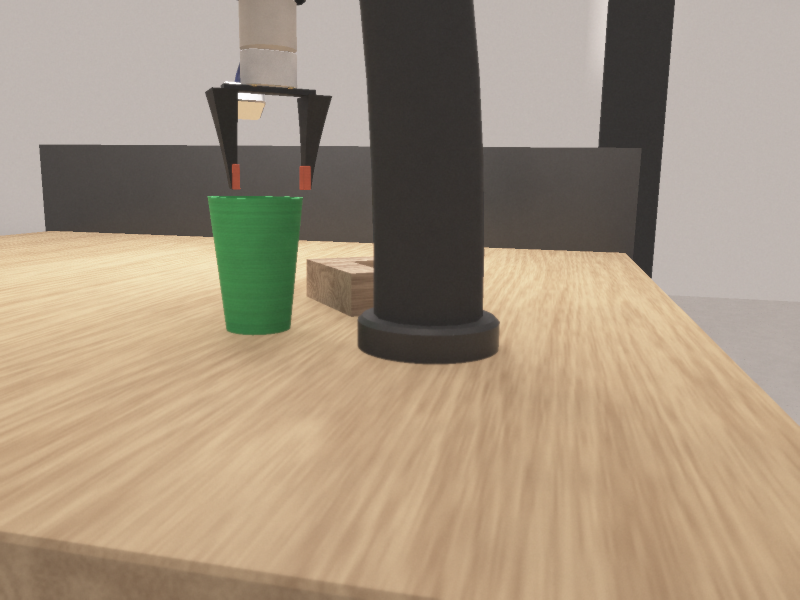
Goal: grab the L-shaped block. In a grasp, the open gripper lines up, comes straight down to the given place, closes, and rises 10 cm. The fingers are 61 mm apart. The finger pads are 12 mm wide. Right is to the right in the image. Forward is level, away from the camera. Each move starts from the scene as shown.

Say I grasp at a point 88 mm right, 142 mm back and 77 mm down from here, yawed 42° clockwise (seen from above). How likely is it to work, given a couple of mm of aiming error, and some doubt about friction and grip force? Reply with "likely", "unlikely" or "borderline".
unlikely

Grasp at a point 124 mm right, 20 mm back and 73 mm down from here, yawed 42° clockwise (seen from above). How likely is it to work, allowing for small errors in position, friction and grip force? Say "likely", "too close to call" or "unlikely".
unlikely

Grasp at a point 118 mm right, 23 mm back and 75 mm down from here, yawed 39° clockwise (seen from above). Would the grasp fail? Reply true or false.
true

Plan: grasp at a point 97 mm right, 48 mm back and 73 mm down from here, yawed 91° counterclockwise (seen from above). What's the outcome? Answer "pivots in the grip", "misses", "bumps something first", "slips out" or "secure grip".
secure grip

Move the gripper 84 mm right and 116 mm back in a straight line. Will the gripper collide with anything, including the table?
No

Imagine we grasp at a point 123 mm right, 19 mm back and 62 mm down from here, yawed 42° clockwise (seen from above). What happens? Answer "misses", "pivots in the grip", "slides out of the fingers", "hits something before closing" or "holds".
slides out of the fingers
